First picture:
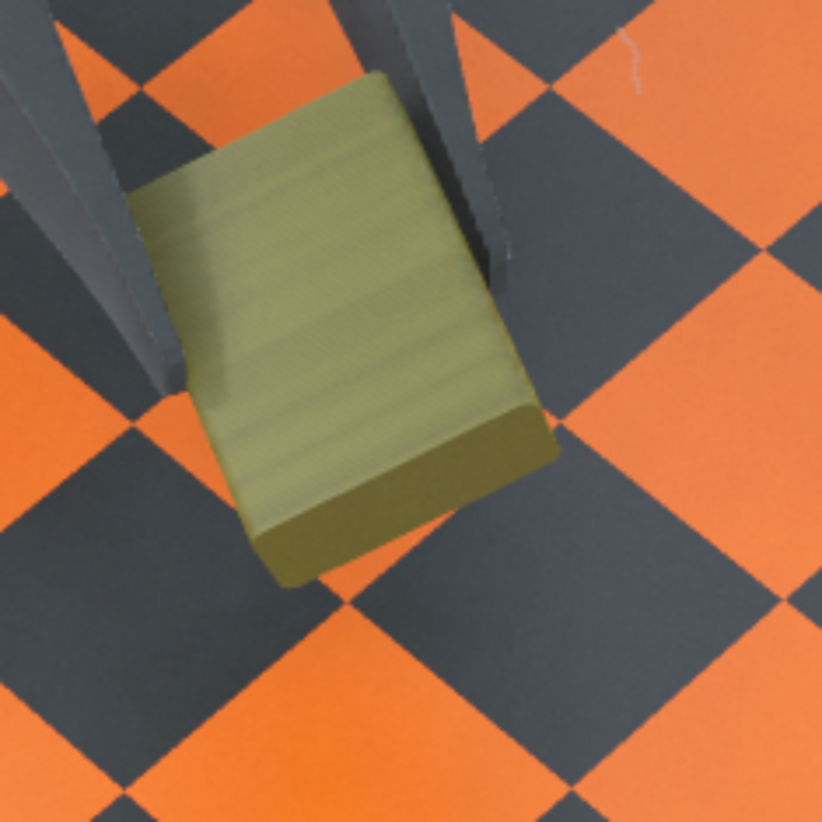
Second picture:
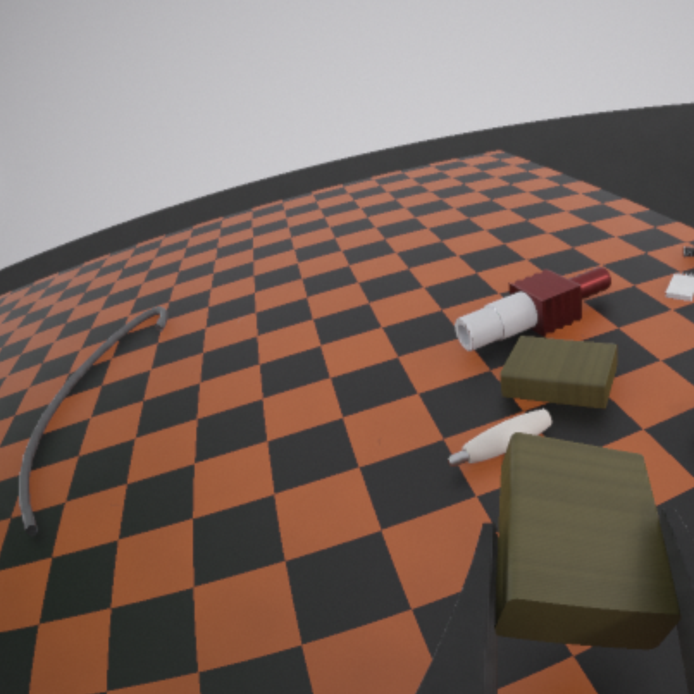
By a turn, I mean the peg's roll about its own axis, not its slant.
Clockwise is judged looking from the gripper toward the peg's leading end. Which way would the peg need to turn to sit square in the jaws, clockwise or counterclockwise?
counterclockwise
